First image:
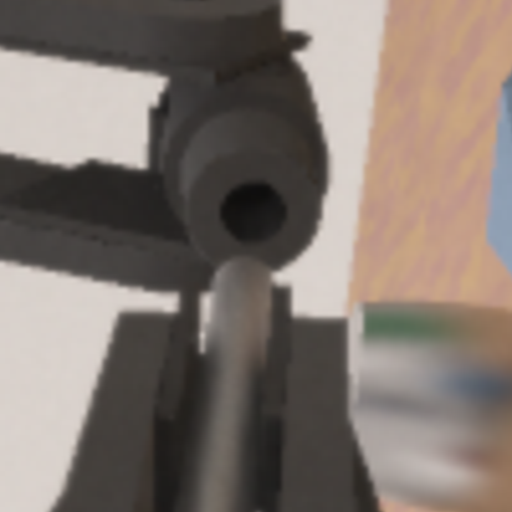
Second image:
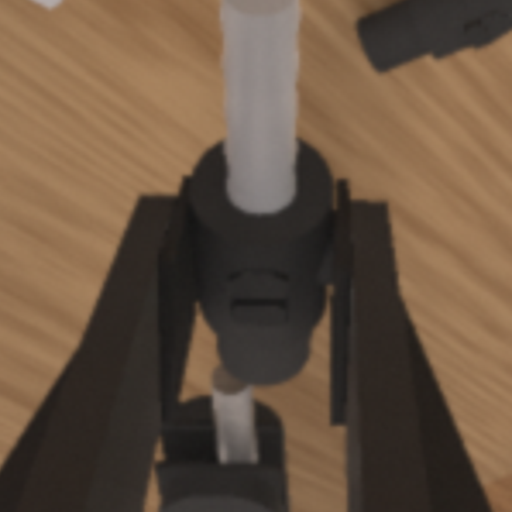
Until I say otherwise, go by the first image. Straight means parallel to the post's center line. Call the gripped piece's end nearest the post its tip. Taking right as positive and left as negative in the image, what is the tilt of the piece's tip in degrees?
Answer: 5°
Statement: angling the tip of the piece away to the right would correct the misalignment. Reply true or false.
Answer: false
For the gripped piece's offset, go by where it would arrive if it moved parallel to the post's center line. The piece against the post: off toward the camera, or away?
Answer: toward the camera
